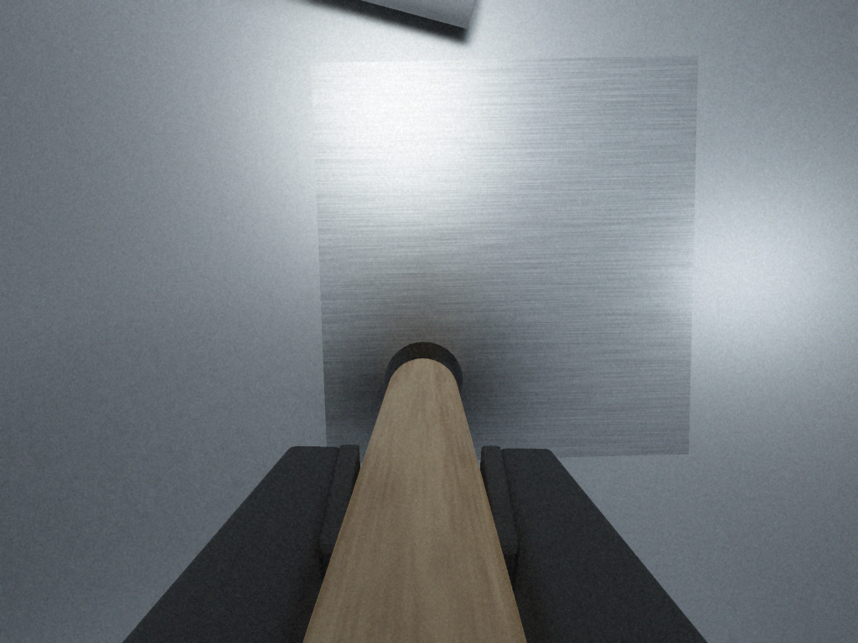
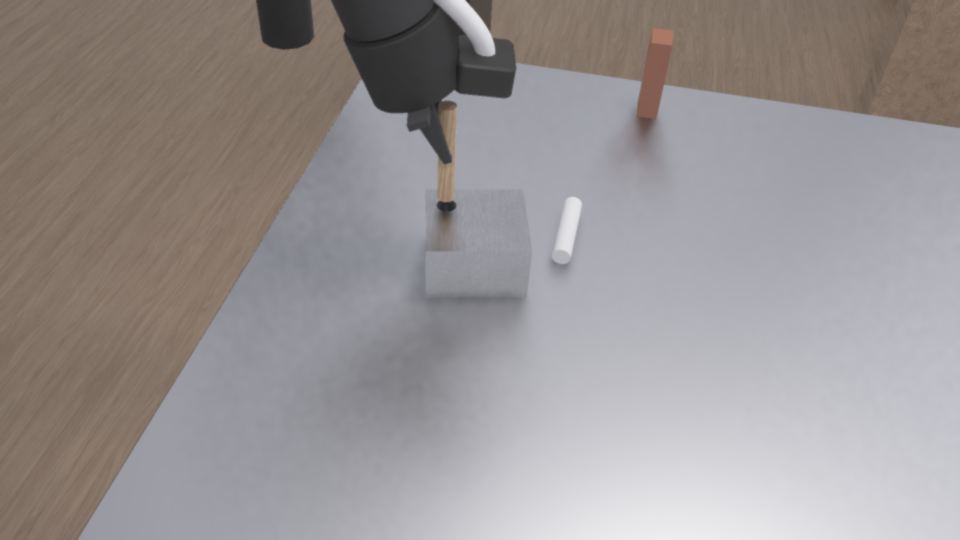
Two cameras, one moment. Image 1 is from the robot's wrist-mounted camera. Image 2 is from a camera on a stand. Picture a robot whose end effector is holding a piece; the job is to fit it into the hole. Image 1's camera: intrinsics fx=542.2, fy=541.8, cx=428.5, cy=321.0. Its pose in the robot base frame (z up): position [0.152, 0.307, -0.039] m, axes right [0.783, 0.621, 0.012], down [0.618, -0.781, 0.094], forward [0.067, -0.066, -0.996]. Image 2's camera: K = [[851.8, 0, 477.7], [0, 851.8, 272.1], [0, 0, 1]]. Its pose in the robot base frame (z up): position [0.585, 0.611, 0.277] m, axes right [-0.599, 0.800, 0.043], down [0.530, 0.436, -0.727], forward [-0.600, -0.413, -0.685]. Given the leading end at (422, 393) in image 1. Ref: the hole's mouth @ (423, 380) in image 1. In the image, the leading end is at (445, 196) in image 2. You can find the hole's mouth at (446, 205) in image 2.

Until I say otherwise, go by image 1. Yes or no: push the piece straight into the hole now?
Yes. It's lined up and straight, so slide it straight in.
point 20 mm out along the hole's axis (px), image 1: (424, 404)
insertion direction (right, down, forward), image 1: [-0.01, -0.09, 1.00]
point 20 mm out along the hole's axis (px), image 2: (447, 185)
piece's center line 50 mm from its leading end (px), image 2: (446, 143)
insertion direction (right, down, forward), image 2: [-0.04, 0.73, 0.69]
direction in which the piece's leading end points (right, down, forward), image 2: [-0.04, 0.73, 0.68]
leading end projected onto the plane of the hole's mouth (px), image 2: (445, 205)
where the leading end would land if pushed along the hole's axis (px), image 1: (422, 384)
